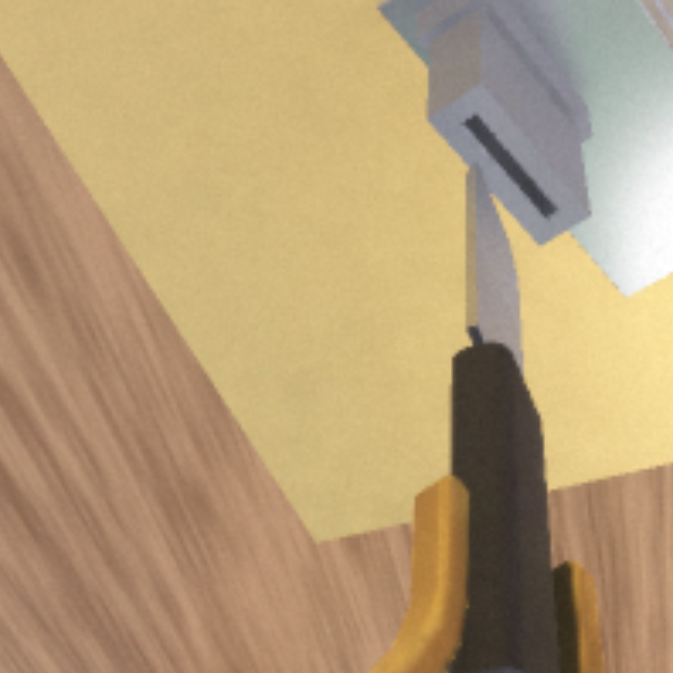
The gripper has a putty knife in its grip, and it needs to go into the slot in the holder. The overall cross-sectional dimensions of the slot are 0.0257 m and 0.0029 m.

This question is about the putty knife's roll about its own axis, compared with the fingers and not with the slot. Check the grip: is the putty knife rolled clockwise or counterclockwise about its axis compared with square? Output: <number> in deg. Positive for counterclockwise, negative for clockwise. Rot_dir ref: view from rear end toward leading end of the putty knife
-24
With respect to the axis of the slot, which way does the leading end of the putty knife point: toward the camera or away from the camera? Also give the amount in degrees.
0 degrees
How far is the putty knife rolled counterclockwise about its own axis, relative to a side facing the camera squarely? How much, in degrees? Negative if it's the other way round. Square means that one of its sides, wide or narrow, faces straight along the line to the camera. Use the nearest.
+17
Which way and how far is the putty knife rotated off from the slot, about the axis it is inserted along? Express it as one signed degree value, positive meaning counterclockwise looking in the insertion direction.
-19°
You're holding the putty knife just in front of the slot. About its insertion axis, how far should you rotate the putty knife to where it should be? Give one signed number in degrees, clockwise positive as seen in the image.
-19°
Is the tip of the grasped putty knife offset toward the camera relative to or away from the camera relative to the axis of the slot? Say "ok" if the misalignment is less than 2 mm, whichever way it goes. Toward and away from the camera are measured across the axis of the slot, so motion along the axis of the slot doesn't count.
Away
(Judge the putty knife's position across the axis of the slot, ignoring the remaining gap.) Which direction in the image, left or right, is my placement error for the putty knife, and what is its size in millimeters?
Left, 3.9 mm
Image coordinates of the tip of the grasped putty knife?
x=492, y=203
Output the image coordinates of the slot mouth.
x=512, y=169
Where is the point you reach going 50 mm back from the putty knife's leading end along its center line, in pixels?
x=498, y=394
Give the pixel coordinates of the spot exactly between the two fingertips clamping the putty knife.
x=508, y=530
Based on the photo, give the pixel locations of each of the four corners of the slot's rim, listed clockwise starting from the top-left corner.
x=462, y=124, x=475, y=115, x=558, y=212, x=545, y=219
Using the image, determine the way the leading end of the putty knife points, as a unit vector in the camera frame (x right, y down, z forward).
[-0.08, -0.66, 0.75]
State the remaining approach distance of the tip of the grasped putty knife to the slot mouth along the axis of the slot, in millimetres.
6.9 mm
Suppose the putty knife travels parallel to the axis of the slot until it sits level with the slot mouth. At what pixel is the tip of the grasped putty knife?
x=491, y=182
